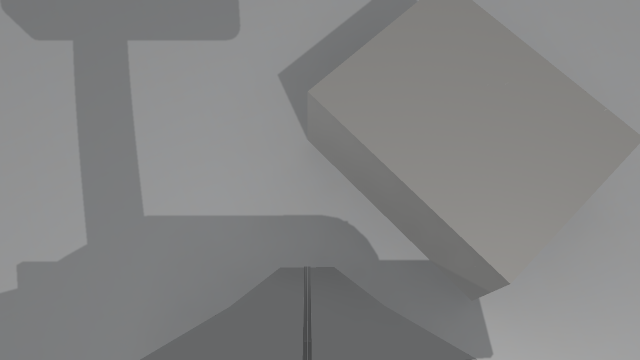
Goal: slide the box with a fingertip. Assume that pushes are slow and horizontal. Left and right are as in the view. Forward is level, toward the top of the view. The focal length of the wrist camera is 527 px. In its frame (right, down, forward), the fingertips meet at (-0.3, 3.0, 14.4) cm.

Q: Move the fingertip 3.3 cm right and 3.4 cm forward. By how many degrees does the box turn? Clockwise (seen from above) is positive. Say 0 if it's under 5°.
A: 0
